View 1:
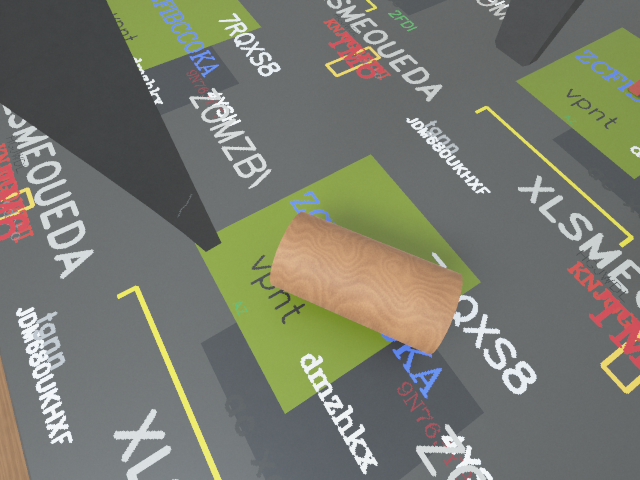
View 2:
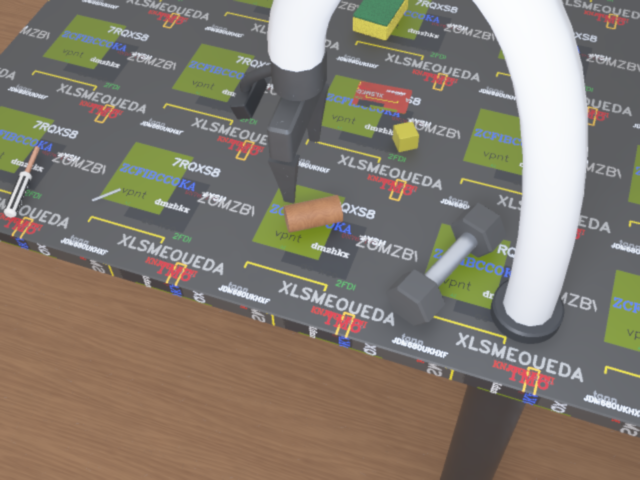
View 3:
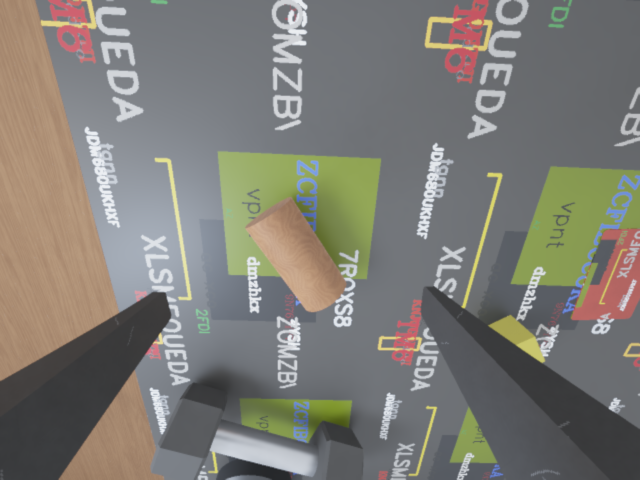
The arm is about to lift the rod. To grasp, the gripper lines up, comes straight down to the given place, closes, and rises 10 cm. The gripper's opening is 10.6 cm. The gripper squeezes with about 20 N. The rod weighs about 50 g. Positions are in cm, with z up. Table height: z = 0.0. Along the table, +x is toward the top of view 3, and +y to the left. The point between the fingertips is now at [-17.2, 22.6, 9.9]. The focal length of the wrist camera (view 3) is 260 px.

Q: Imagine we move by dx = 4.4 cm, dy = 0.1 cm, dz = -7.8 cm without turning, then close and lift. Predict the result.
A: The fingers miss it, and close on air.

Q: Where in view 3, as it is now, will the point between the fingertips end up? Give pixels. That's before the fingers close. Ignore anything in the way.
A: [300, 173]

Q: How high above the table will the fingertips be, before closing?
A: 2.1 cm

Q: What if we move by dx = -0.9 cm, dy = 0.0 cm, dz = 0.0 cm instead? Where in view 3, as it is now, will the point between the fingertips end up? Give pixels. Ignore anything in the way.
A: [296, 319]

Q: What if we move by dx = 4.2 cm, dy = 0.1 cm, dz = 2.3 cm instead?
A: [280, 218]

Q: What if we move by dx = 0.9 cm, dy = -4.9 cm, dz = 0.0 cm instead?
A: [414, 281]

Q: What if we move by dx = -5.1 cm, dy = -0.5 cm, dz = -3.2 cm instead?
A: [311, 342]

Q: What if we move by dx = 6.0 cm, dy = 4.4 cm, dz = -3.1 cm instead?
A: [198, 148]

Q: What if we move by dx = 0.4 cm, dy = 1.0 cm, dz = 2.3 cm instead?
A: [259, 332]

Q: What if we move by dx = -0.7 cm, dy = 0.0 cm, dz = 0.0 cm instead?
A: [296, 315]

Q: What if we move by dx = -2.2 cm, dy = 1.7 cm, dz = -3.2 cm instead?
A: [270, 301]
